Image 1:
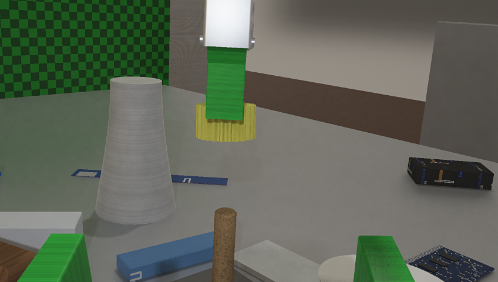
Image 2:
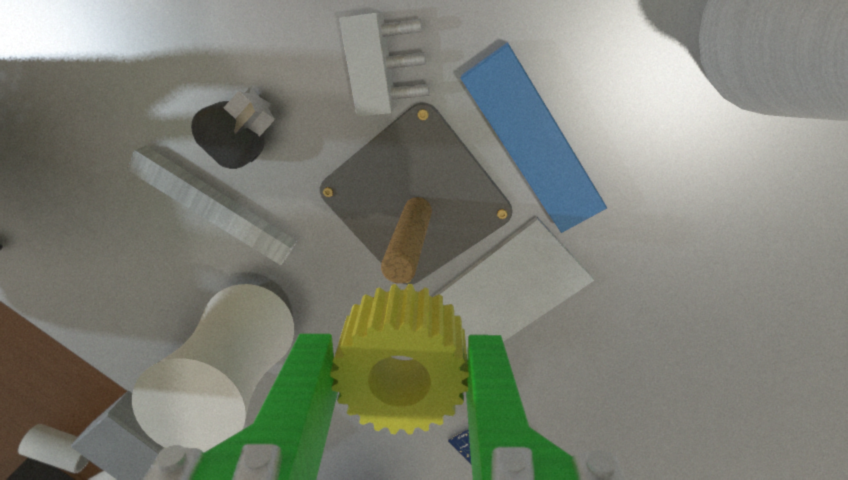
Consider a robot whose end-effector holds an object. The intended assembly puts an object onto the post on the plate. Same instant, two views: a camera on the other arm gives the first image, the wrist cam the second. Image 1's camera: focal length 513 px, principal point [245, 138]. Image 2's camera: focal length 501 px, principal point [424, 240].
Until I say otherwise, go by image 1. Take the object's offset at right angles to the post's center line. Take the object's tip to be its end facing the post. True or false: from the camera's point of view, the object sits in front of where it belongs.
False

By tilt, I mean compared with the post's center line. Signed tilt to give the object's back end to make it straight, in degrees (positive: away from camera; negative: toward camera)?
-5.3°

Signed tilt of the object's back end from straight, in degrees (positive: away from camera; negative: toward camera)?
+5.3°

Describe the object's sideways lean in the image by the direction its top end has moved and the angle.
Left, 2.0°

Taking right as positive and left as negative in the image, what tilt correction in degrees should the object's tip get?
-2.0°
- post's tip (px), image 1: [225, 210]
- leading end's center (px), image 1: [225, 137]
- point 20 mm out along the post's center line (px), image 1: [227, 177]
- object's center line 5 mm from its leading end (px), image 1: [225, 128]
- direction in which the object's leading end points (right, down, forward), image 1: [-0.02, 0.99, 0.16]
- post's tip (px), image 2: [397, 269]
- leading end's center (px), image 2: [404, 337]
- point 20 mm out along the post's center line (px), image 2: [387, 300]
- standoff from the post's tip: 41.5 mm
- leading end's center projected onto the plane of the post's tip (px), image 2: [422, 265]
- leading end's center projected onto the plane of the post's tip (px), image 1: [222, 204]
